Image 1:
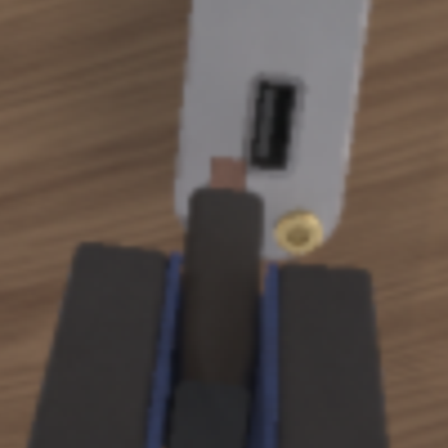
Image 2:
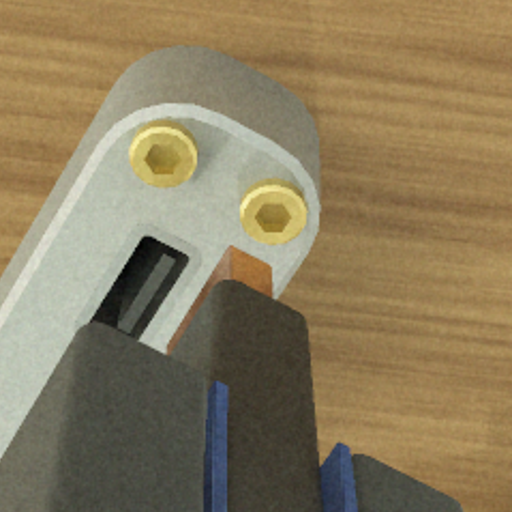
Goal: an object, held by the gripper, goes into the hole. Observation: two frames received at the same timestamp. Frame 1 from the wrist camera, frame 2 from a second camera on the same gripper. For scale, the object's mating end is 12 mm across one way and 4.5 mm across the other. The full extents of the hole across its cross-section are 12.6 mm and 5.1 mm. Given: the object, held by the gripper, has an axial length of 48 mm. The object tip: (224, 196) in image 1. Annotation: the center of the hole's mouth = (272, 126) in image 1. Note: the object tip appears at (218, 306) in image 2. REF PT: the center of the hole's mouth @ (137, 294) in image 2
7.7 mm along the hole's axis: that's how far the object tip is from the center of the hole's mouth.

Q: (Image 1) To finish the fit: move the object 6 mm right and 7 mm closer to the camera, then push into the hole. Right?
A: Not yet. Tilt the object's back end 5° closer to the camera, pivoting on its tip. Then make that move, and guide it straight in.
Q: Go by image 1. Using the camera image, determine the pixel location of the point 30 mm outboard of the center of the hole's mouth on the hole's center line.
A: (274, 230)
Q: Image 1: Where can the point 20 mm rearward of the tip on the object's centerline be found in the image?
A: (218, 283)
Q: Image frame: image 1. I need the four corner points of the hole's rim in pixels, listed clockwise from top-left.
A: (258, 80), (297, 84), (286, 171), (248, 167)
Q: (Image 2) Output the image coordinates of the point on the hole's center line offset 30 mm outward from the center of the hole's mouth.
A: (99, 492)
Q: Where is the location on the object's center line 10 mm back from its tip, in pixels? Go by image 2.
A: (217, 361)
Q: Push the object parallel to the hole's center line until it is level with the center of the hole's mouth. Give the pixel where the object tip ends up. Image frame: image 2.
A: (222, 263)
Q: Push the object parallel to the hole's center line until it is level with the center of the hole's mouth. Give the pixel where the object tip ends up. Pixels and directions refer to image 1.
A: (226, 171)
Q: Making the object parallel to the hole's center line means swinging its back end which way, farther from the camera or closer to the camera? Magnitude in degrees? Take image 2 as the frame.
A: 4° farther
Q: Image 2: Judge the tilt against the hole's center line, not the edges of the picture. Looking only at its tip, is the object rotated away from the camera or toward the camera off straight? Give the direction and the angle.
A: Away from the camera, 4°
